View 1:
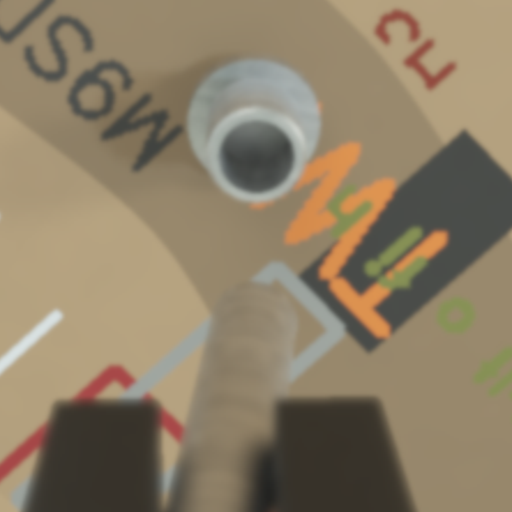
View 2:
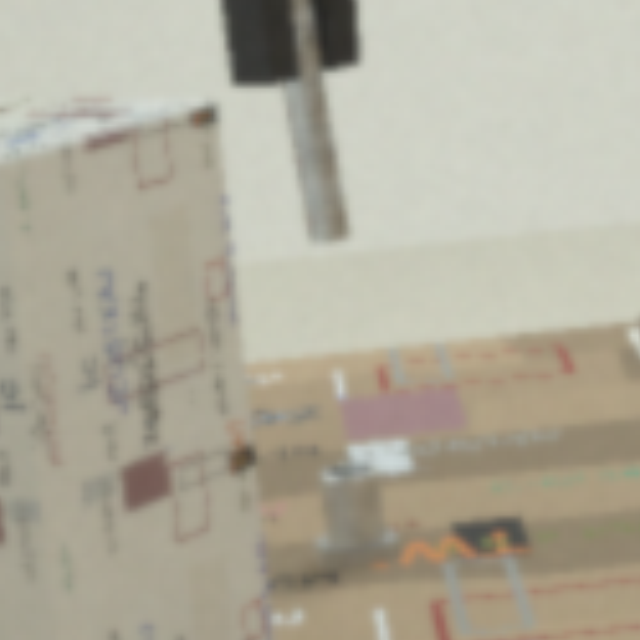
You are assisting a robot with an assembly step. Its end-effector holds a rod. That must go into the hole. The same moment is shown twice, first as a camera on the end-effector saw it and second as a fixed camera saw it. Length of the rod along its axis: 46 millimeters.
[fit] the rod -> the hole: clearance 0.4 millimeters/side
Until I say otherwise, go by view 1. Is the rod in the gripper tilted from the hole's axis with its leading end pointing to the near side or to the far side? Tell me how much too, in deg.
Far side, 1 degree

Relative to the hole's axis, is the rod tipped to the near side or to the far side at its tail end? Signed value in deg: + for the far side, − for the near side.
-1

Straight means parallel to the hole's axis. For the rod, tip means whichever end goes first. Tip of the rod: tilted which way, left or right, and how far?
5° to the right

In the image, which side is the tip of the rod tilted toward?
Right

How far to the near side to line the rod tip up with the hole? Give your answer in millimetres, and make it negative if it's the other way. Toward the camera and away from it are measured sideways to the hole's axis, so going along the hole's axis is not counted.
1.9

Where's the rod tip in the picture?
(254, 321)

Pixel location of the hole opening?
(256, 157)

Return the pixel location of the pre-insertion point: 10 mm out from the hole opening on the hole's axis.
(259, 186)

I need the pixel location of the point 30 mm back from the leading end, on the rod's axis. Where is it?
(226, 472)

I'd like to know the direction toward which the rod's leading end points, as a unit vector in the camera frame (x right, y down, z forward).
[0.10, -0.21, 0.97]

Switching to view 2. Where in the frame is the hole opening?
(349, 469)

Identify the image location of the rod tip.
(330, 238)

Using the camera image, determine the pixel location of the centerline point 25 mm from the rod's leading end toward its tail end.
(305, 94)

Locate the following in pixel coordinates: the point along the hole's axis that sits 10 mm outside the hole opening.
(343, 413)

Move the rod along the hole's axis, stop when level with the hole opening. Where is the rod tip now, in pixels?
(354, 472)

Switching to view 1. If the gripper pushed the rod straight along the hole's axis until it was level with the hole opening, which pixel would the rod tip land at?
(245, 175)

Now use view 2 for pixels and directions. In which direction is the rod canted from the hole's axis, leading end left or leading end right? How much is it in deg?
Right, 4 degrees

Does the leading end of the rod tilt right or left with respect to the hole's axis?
Right
